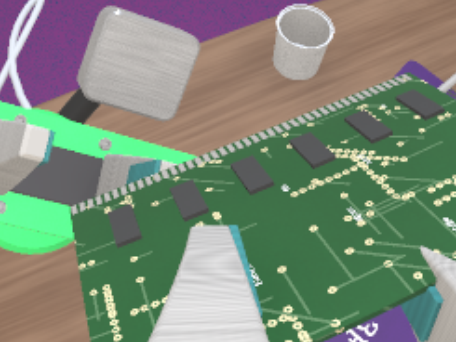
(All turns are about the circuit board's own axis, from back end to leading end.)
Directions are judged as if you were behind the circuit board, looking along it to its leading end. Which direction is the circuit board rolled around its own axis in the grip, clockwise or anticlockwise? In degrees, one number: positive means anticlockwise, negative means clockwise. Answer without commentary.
19.3
